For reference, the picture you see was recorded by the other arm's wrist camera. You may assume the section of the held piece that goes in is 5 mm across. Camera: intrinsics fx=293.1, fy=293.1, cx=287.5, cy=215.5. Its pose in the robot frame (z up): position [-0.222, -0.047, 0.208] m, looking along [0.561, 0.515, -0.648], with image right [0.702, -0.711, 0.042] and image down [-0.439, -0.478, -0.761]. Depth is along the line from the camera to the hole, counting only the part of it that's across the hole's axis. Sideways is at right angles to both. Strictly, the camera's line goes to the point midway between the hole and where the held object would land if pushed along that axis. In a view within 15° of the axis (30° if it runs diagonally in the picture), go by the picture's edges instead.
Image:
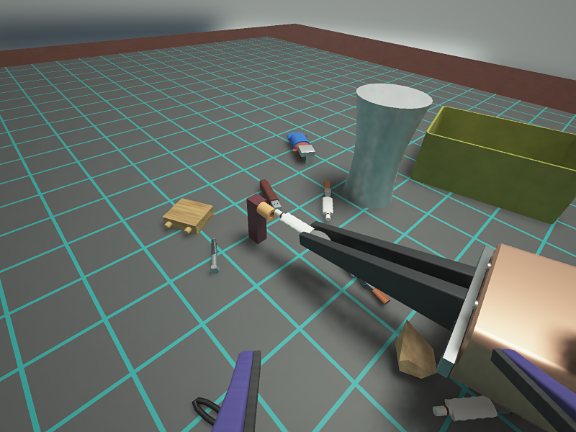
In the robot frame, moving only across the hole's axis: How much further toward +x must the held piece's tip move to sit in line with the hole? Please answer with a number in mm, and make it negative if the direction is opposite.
-3
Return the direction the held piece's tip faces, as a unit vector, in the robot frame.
[-0.11, 0.99, 0.06]
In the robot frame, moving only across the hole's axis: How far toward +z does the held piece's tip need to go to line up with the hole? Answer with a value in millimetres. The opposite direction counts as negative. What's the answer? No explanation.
-3
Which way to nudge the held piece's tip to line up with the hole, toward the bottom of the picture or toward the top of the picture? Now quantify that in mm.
4 mm down
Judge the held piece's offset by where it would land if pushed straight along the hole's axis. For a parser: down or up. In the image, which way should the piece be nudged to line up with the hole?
down
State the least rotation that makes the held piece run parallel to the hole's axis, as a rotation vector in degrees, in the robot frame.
[-4, 0, -6]
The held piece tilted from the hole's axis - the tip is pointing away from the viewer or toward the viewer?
toward
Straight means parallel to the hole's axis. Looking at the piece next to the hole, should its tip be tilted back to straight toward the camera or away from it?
Its tip should be tilted back away from the camera.
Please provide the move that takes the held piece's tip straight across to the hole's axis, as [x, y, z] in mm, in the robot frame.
[-3.1, 0.0, -3.0]
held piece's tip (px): [275, 211]
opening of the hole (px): [272, 215]
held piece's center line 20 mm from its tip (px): [294, 222]
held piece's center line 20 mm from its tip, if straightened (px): [292, 222]
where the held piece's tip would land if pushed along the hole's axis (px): [274, 210]
